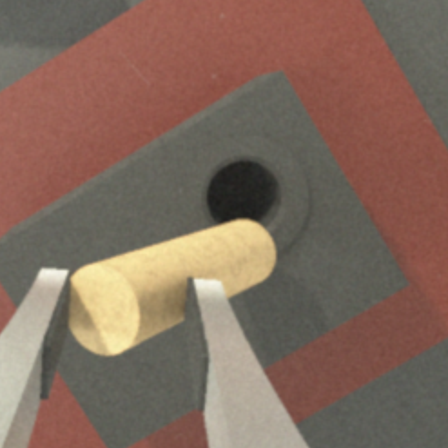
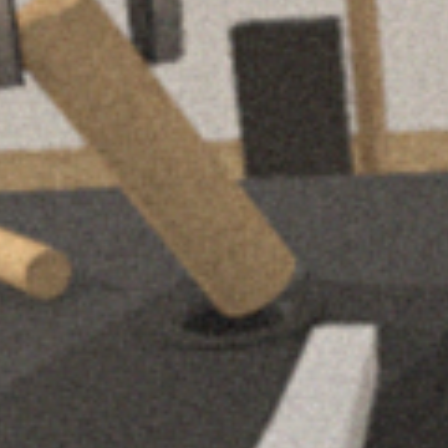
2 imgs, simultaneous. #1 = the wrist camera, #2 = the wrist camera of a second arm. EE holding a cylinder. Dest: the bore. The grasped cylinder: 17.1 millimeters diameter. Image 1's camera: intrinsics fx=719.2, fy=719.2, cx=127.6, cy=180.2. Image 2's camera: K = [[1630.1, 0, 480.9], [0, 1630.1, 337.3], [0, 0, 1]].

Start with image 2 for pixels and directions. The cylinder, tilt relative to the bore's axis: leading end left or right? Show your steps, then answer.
Leading end at (256, 282)
50 mm back along its center line: (99, 83)
If it were straight, that would be at (227, 19)
The difference has a component of 132.4 px left
At about 5.74 px/mm, that's 132.4 / 5.74 = 23.1 mm
Its back end leans asin(23.1 / 50) = 28° that way, so its leading end points right
Answer: Right

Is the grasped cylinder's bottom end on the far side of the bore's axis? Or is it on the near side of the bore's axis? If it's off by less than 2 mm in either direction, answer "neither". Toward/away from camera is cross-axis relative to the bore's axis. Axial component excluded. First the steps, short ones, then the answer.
Leading end at (256, 282), bore at (232, 314)
Gap along the axis ≈ 9.8 mm
Pushed straight in, it lands at (261, 331)
Its miss has a component of 19.5 px to the near side
Scale that way ≈ 1.65 px/mm
Offset = 19.5 / 1.65 = 11.8 mm
Answer: Near side

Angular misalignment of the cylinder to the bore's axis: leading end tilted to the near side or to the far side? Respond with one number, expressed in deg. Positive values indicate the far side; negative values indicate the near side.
15
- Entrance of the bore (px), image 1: (244, 198)
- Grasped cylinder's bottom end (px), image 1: (244, 252)
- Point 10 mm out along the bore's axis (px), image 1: (249, 203)
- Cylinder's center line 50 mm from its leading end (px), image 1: (145, 291)
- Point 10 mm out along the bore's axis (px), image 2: (226, 266)
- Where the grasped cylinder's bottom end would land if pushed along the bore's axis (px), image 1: (240, 244)
